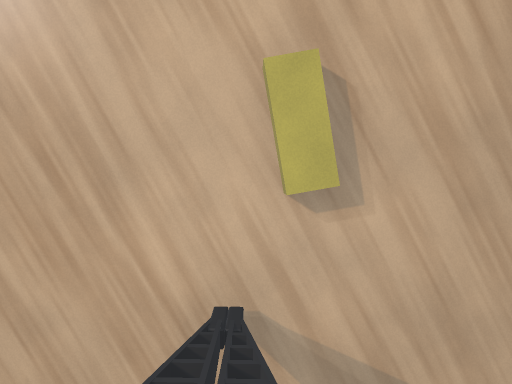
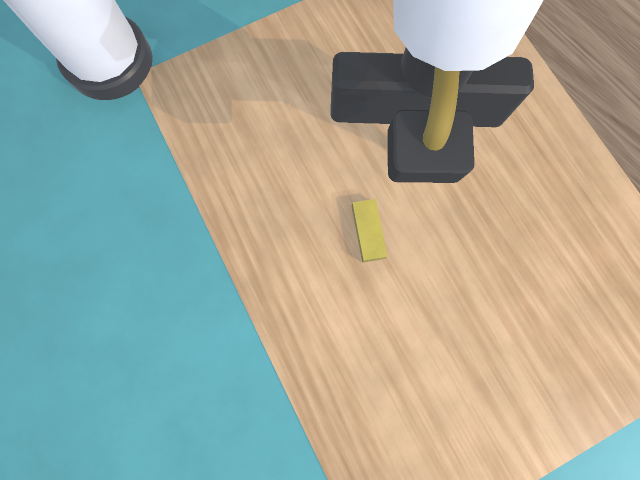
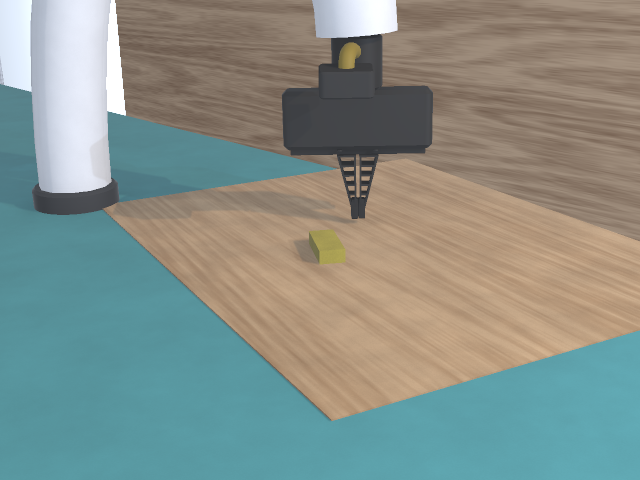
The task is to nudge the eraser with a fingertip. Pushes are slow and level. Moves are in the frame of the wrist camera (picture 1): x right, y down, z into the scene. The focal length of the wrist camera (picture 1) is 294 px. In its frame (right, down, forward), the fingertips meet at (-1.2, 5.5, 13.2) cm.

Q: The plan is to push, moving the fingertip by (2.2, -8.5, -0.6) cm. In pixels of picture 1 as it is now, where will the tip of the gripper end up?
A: (277, 121)

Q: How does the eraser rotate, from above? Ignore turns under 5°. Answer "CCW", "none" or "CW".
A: none

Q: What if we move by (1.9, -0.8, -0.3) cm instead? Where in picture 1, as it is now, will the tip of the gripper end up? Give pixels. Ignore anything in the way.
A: (271, 298)
